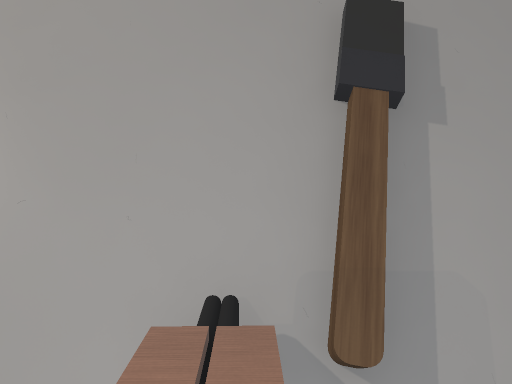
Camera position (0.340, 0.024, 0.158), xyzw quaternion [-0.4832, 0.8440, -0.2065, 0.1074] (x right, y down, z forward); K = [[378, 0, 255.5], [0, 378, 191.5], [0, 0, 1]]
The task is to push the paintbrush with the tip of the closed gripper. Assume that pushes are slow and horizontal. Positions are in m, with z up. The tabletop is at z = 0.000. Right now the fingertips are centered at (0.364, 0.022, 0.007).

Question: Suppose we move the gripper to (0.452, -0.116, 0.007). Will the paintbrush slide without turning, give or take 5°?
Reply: No
